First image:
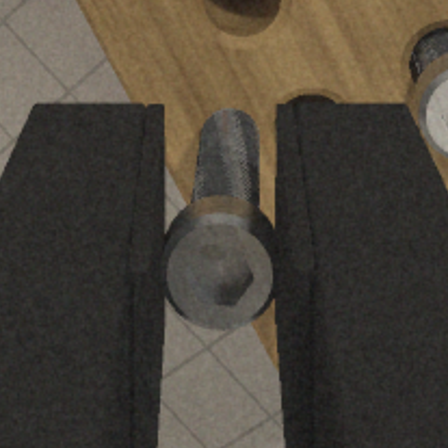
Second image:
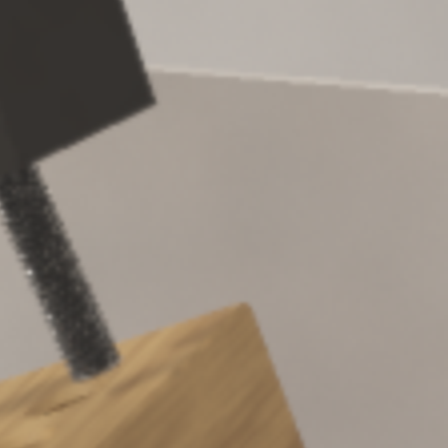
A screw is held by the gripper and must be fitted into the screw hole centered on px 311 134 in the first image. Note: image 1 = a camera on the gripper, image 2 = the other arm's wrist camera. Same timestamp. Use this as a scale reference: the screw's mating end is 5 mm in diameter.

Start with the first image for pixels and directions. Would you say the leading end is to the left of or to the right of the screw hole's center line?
Left
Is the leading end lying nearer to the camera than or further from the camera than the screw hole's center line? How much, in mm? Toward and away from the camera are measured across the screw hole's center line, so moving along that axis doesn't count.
Nearer, 1.2 mm
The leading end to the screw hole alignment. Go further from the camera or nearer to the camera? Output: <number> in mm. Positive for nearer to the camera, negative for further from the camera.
-1.2
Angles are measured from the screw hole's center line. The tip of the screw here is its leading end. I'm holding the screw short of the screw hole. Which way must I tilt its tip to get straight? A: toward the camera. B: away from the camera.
A
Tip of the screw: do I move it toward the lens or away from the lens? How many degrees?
Toward the lens, 4°
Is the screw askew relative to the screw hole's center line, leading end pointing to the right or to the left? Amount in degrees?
Right, 1 deg
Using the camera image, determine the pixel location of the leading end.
[230, 135]
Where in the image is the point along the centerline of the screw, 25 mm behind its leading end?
[221, 251]
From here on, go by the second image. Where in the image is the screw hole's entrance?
[65, 398]
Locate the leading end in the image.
[97, 370]
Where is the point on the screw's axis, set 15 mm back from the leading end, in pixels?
[27, 210]
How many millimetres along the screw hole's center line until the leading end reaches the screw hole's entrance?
2.2 mm
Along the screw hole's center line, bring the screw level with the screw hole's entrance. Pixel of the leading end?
[107, 394]
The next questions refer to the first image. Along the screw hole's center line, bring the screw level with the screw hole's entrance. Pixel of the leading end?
[230, 126]
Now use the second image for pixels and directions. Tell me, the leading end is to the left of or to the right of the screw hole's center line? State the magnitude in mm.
Right, 3.5 mm
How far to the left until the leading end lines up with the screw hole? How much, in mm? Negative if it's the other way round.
3.5
